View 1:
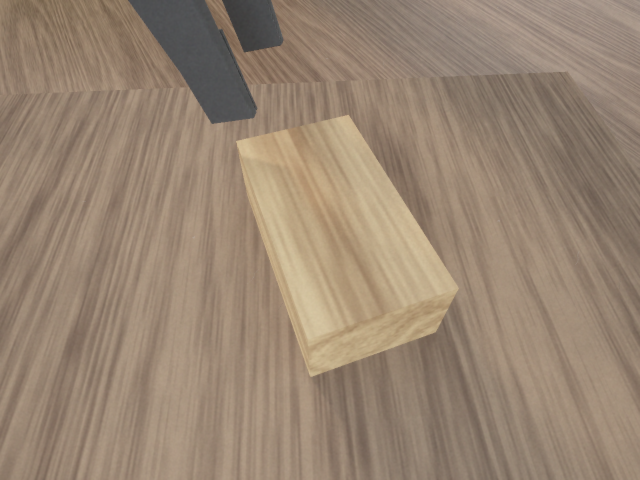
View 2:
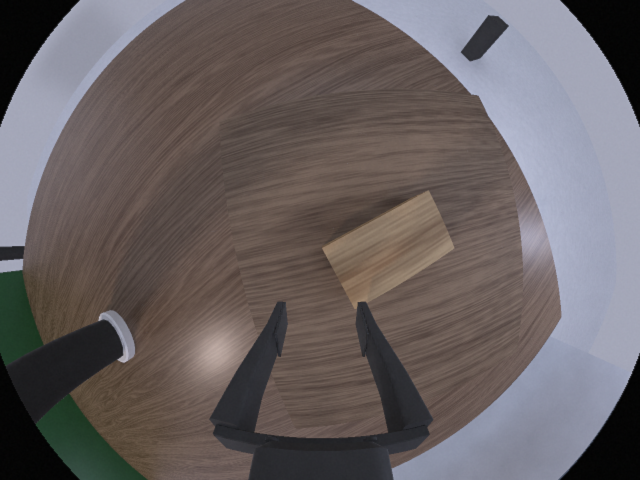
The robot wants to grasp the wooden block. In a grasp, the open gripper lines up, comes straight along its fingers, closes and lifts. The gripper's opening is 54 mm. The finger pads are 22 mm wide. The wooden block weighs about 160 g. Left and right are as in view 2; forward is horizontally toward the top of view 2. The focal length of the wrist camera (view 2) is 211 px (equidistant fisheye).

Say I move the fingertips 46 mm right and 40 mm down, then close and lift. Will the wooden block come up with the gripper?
No
